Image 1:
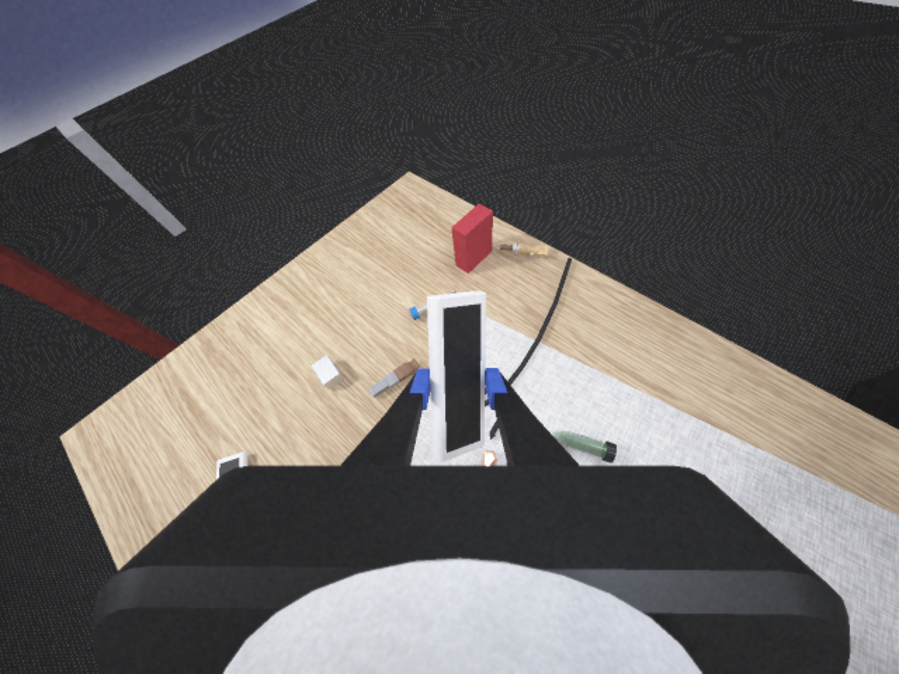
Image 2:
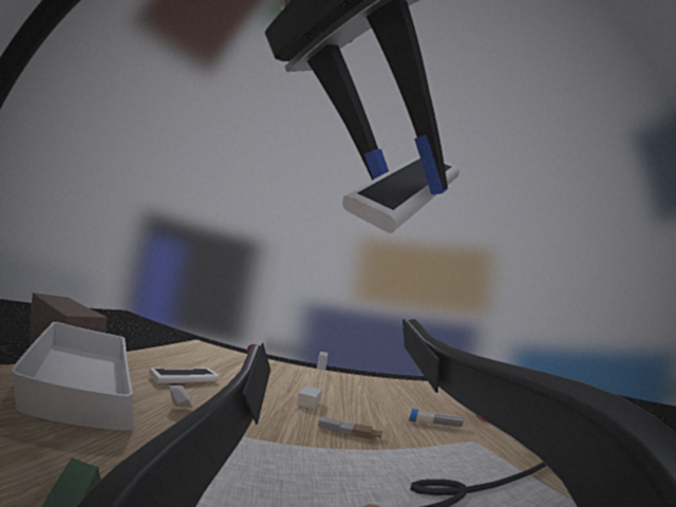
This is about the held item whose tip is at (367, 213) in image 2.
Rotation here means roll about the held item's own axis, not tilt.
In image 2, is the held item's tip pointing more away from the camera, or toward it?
toward
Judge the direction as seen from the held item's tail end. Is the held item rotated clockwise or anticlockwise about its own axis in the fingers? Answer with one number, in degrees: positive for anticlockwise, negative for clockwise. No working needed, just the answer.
31
